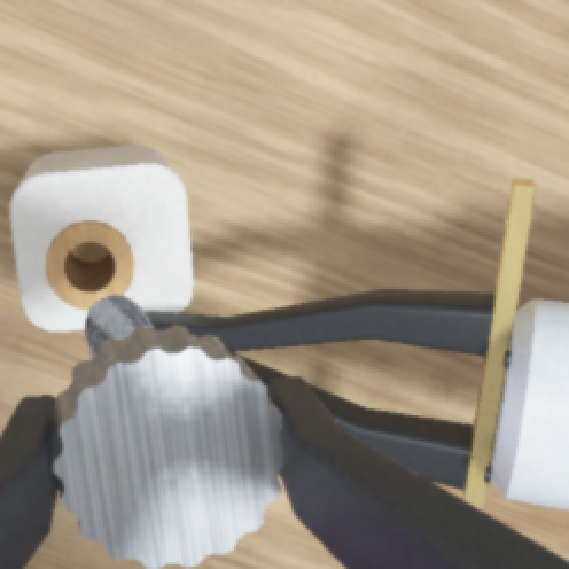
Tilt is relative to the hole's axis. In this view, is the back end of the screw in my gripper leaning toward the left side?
No

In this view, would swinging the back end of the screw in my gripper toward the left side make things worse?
No

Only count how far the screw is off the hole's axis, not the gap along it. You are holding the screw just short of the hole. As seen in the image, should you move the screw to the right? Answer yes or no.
No

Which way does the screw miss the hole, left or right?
right

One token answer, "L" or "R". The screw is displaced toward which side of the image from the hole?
R
